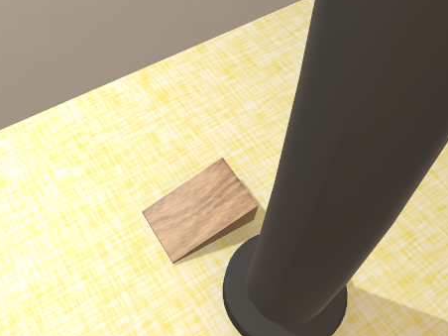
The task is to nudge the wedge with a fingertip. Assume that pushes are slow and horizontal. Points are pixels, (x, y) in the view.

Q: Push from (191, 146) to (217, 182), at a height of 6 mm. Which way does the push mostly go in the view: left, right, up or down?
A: down

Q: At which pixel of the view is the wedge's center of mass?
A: (209, 206)

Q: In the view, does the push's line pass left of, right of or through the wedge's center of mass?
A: Right of it

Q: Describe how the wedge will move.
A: It slides, and turns clockwise by about 20° (seen from above).
